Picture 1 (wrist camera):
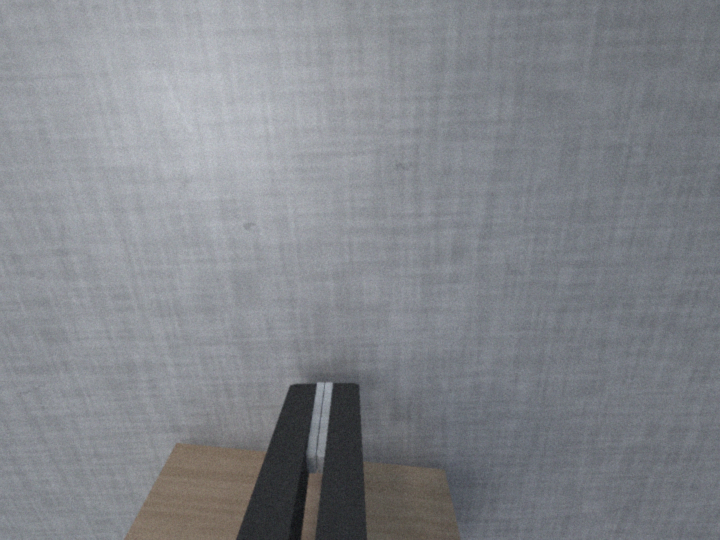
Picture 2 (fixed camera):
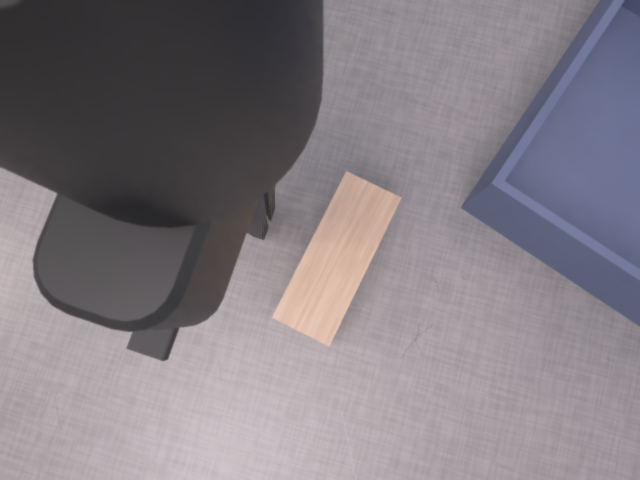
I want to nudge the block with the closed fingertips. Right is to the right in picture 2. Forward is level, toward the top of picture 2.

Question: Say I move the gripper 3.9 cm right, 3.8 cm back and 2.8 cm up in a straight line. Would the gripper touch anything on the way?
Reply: Yes.
